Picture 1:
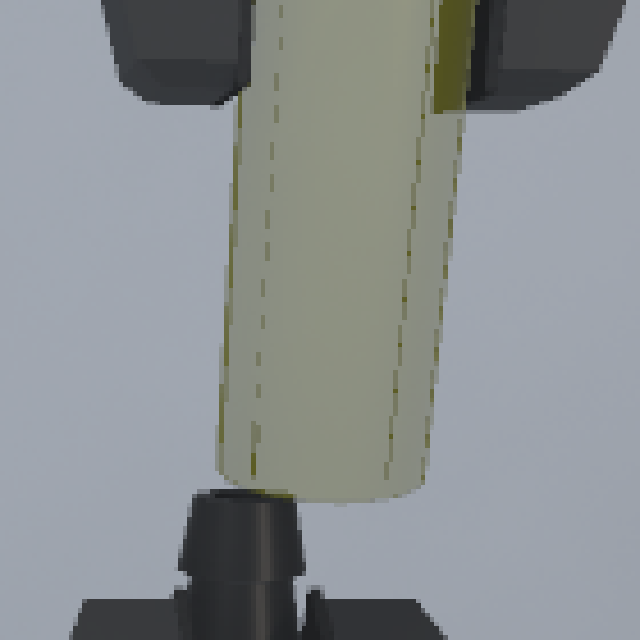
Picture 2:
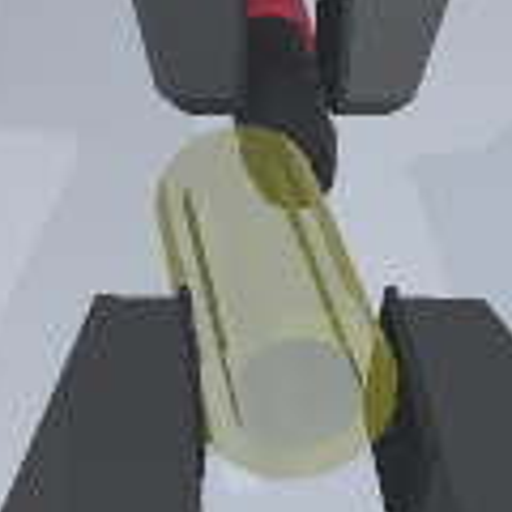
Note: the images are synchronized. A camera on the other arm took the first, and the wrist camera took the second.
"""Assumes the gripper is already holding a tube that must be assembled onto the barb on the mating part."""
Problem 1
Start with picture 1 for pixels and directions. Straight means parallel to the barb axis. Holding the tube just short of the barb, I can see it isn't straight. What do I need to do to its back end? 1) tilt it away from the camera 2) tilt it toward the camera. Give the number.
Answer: 1
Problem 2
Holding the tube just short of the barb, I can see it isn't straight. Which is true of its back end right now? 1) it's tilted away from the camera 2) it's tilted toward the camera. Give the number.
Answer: 2
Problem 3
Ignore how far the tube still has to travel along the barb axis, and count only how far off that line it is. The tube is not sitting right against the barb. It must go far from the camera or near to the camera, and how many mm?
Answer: Near to the camera, by 2.4 mm.
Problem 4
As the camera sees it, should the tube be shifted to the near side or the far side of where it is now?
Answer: the near side
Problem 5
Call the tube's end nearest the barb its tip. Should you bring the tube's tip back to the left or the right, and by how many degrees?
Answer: The right, 2°
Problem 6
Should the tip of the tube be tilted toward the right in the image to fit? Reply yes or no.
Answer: yes
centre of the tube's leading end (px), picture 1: (319, 474)
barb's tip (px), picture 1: (244, 495)
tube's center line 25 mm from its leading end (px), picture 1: (351, 82)
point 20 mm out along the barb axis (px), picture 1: (256, 184)
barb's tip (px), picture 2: (296, 177)
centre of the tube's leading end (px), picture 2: (235, 199)
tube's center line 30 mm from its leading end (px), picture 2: (291, 379)
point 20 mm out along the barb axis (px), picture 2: (334, 321)
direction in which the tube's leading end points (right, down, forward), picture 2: [-0.04, -0.53, 0.84]
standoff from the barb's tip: 1.3 mm
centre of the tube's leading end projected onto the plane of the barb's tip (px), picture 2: (234, 191)
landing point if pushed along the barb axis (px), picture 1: (318, 492)
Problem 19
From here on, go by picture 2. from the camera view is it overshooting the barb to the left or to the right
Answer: to the left
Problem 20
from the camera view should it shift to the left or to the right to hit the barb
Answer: to the right
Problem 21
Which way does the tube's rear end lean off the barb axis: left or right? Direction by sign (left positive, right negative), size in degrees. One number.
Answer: -3
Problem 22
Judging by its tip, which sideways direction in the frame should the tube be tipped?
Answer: Right
